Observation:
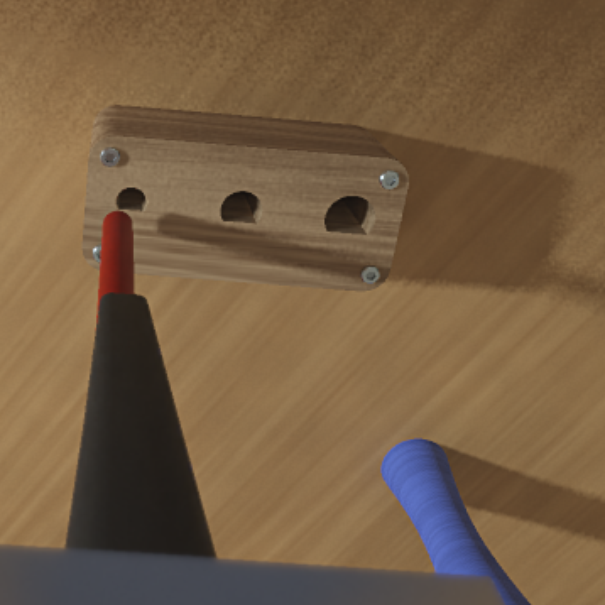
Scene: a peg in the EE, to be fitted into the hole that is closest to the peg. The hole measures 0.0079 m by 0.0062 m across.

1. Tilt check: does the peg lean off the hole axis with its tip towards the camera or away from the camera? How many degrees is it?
0.0°
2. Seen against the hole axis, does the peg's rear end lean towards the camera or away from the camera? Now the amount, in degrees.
0.0°
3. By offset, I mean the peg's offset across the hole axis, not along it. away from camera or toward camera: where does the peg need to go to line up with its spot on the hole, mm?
toward camera, 3.2 mm
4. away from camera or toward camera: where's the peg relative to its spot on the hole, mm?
away from camera, 3.2 mm
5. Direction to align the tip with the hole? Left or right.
Right
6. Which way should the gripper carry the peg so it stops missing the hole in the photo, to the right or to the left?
It should carry it to the right.
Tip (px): (117, 224)
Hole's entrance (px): (131, 202)
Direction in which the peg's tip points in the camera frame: [0.00, -0.34, 0.94]
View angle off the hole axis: 20.1°
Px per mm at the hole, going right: 3.8
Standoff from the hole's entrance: 8.0 mm
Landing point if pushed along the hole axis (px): (118, 213)
